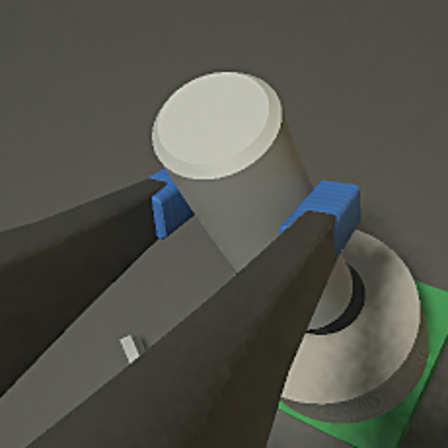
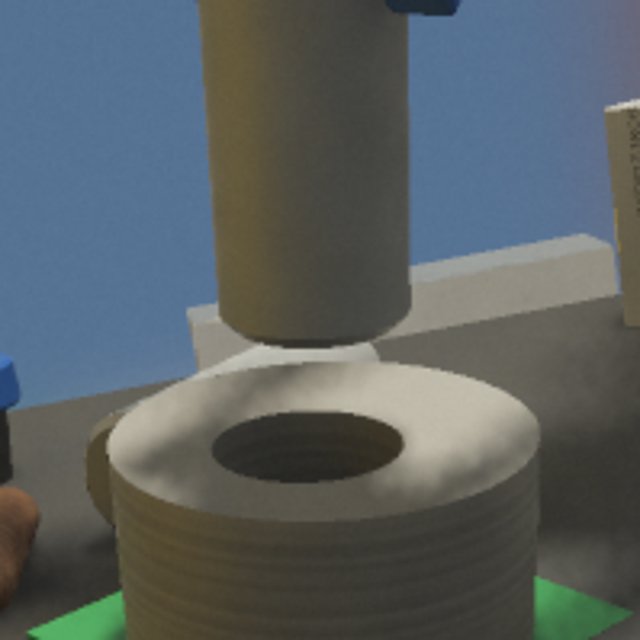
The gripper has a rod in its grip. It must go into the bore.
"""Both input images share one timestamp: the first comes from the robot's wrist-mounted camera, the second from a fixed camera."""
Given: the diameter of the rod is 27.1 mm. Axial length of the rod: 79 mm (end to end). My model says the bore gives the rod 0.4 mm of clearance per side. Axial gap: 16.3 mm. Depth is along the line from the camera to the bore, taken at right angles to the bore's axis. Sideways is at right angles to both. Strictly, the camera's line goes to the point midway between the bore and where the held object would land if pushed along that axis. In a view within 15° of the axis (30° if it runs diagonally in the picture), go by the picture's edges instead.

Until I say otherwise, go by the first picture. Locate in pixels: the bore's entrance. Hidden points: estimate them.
(321, 295)
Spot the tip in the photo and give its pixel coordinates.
(308, 289)
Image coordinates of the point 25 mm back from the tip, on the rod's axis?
(284, 250)
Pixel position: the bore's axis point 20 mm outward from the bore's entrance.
(305, 268)
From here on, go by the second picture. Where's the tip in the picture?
(315, 322)
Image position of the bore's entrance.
(307, 445)
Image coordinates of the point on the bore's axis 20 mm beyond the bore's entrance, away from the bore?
(302, 308)
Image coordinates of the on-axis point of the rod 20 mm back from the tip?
(309, 178)
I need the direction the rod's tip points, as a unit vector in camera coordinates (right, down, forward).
[0.03, 0.85, 0.53]
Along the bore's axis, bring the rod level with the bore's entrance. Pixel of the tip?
(319, 431)
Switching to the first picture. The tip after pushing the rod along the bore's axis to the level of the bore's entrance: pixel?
(321, 310)
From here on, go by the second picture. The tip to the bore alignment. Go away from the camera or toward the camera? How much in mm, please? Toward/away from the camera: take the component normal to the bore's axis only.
Toward, 5.2 mm
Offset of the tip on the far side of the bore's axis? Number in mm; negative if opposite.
+5.2
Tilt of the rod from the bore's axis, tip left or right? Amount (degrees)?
0°
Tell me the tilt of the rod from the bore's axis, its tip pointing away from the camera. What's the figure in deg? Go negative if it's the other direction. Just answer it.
0
